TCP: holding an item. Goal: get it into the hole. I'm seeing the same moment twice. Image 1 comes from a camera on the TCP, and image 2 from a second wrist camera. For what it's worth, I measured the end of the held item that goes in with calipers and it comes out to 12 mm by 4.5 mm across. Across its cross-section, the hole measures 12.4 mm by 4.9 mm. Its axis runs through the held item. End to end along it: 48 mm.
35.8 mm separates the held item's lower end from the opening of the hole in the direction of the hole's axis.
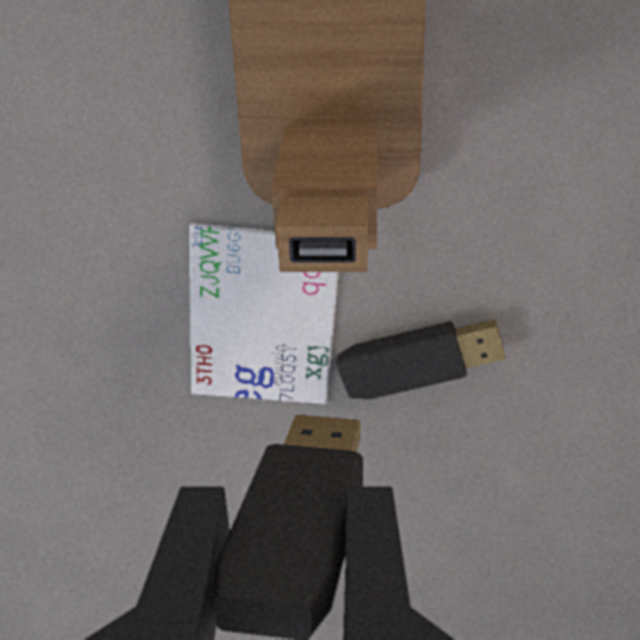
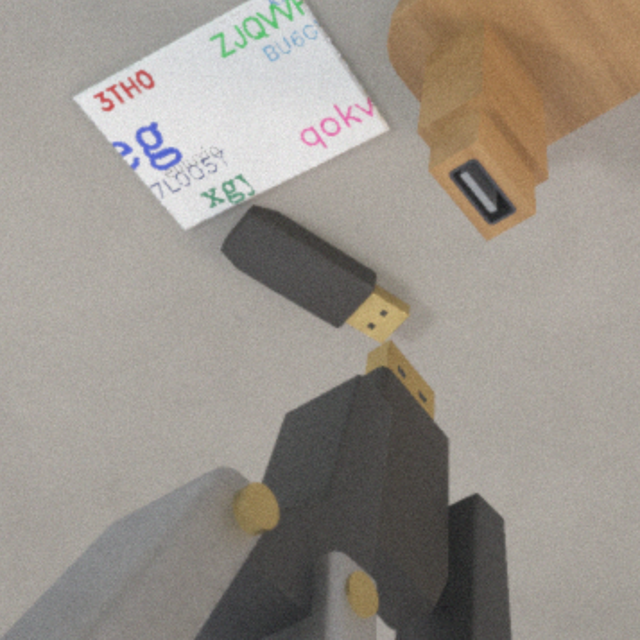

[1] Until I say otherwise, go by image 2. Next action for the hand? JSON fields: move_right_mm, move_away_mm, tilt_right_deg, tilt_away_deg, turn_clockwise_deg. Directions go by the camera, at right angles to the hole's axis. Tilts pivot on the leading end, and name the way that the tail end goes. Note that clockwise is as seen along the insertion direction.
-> {"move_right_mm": 11.3, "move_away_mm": -11.9, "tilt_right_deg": -1, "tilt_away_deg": 11, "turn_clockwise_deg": 0}
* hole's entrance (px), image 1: (322, 249)
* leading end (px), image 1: (327, 426)
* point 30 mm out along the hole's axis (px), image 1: (314, 335)
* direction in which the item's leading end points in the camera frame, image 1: [0.14, -0.42, 0.90]
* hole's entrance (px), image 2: (482, 192)
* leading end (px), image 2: (401, 373)
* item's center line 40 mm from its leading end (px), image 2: (386, 541)
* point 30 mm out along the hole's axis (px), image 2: (480, 294)
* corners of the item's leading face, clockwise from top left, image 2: (367, 353), (390, 338), (435, 393), (412, 407)
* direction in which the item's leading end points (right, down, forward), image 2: [-0.04, -0.37, 0.93]
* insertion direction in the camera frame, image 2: [0.00, -0.54, 0.84]
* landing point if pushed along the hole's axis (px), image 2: (416, 242)
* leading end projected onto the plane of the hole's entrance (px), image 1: (334, 315)
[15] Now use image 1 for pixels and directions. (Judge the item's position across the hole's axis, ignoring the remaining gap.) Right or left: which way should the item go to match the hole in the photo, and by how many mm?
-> Left, 3.6 mm
